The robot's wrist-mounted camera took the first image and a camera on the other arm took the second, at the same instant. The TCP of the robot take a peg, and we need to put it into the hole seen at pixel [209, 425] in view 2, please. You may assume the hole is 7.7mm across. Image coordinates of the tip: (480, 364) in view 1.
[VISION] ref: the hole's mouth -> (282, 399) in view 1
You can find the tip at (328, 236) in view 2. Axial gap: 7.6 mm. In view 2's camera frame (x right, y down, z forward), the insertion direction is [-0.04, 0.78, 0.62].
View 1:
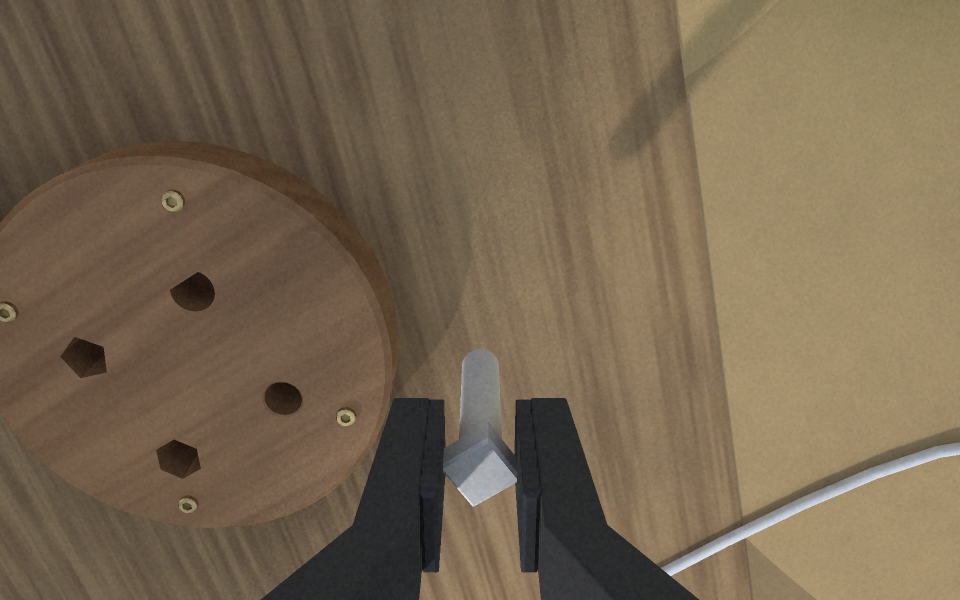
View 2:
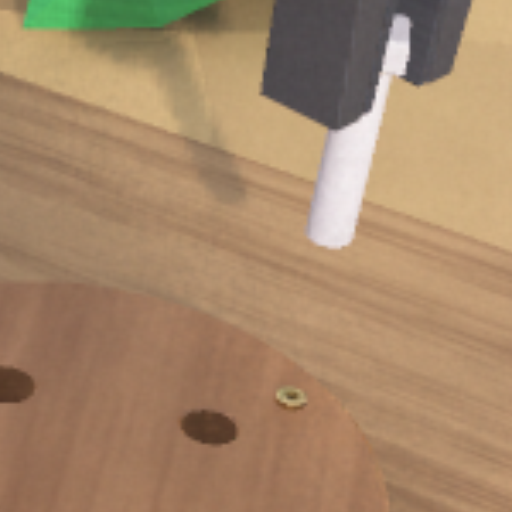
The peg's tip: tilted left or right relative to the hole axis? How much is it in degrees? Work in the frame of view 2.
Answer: left, 0.4°

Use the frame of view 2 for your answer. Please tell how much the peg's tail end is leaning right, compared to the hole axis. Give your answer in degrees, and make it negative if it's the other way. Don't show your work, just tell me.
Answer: 0.4

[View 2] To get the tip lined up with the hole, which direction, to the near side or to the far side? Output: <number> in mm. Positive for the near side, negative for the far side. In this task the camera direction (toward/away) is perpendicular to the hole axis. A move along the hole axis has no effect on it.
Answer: 40.7

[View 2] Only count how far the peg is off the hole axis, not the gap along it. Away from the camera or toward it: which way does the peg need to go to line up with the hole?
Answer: toward
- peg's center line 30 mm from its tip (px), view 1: (480, 458)
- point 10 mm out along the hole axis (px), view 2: (221, 365)
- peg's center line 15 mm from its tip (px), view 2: (349, 146)
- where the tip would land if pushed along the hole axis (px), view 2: (318, 279)
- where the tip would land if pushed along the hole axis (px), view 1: (480, 346)
